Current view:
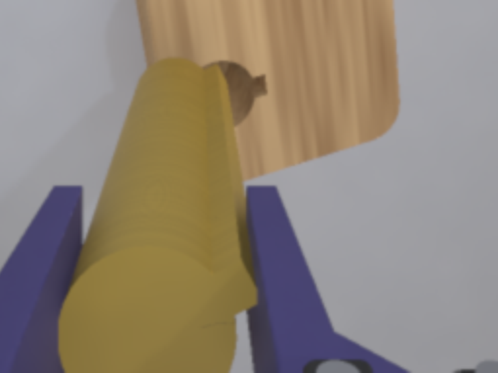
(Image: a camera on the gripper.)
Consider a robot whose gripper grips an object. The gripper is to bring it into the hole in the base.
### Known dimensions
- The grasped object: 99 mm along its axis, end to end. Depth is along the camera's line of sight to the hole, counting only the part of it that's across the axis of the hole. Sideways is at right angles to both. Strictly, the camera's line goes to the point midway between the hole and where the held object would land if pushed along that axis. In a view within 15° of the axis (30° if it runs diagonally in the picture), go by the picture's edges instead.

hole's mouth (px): [218, 97]
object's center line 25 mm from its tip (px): [171, 128]
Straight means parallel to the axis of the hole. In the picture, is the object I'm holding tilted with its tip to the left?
No
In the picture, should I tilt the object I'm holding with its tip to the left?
Yes
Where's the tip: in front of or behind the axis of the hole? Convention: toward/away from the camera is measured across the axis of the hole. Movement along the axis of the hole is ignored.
in front
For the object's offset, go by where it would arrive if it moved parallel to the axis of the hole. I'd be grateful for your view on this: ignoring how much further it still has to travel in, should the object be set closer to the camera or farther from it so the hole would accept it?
farther
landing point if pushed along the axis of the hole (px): [169, 85]
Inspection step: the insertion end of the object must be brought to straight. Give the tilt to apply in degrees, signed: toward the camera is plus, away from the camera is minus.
16°
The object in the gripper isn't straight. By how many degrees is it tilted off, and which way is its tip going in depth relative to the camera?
16°, tip away from the camera
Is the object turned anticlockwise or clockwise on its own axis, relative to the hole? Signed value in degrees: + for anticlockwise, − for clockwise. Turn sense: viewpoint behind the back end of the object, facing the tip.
+19
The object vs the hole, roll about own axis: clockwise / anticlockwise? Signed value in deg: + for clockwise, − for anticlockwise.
-19
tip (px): [174, 97]
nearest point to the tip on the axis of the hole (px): [226, 109]
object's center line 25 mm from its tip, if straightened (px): [196, 143]
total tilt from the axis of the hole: 19 deg
